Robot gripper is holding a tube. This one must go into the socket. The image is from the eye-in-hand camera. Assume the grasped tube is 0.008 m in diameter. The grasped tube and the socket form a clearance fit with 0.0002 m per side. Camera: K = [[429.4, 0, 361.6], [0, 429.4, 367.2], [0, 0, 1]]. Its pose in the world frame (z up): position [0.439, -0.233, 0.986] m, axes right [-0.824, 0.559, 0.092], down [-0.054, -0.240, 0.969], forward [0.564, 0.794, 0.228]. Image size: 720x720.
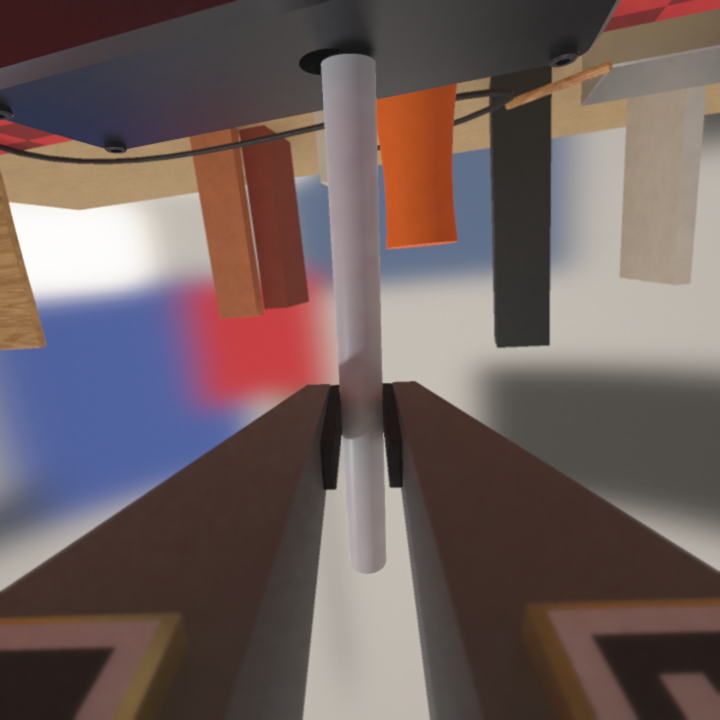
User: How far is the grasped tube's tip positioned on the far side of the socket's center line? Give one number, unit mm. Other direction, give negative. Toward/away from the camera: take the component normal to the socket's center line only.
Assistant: -0.2
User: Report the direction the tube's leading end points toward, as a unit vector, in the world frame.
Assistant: [-0.10, -0.05, -0.99]
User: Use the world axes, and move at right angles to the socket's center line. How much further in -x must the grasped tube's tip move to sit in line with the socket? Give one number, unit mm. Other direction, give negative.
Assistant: -2.7
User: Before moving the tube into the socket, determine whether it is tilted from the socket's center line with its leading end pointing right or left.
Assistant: Right
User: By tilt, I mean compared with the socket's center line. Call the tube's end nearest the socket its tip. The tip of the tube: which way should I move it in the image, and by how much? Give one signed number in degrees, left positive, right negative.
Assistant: 3°
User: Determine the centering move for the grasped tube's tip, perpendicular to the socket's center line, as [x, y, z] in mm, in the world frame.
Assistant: [2.7, -1.6, 0.0]
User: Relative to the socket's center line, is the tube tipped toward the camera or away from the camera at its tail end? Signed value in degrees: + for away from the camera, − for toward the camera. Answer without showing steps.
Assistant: 6
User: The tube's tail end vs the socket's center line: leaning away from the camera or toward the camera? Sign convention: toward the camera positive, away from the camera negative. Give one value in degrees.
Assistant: -6
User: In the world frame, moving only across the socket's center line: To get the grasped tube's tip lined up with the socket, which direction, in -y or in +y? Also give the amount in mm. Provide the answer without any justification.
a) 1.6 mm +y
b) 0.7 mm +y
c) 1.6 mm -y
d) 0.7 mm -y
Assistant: c
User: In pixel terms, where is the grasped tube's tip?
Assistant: [348, 63]
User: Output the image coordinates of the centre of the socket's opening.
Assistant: [327, 62]
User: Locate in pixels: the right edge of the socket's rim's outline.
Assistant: [355, 59]
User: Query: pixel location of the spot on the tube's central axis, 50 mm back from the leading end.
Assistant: [360, 382]
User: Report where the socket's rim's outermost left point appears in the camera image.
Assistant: [299, 65]
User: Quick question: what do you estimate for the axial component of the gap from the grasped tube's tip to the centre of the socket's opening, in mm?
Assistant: 0.5 mm
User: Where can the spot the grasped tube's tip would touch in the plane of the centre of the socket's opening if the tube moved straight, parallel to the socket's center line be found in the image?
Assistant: [347, 59]
